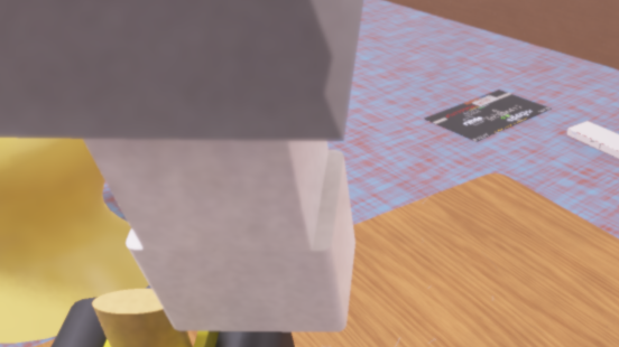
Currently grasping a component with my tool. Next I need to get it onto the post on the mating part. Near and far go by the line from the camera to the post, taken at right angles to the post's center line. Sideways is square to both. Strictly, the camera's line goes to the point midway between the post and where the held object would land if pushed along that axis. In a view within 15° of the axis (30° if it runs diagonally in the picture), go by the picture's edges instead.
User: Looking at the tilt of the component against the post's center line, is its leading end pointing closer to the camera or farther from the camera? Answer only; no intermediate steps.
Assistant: farther

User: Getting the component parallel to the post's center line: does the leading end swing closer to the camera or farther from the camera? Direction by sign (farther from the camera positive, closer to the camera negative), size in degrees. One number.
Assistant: -12

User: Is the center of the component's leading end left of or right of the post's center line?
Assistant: right

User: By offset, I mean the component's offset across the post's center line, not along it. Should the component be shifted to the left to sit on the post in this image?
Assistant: Yes

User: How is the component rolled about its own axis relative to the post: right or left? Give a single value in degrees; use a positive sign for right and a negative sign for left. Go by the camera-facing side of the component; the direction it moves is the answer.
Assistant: -1

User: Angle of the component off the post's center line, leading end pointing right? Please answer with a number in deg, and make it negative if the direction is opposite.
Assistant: 6

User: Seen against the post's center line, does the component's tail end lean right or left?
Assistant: left

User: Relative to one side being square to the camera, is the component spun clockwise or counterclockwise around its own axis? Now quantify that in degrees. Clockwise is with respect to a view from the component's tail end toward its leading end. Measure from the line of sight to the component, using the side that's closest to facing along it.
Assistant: 23° clockwise
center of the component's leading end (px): [269, 282]
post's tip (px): [135, 300]
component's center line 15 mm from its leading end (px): [232, 166]
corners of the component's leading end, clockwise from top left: [201, 236], [356, 238], [345, 333], [172, 332]
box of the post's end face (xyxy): [92, 288, 177, 313]
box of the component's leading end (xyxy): [172, 236, 356, 333]
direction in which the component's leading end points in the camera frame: [-0.01, 0.65, 0.76]
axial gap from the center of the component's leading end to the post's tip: 1.4 mm
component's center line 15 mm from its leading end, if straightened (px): [241, 139]
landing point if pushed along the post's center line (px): [271, 293]
